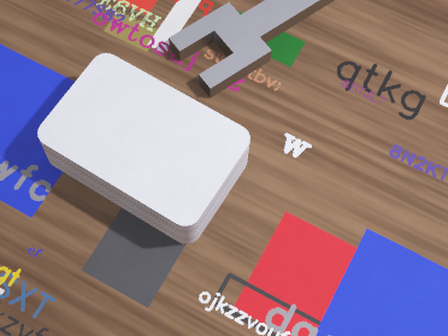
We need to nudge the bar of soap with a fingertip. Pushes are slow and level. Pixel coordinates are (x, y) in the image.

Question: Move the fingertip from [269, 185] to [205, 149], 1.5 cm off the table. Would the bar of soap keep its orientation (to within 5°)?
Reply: No.
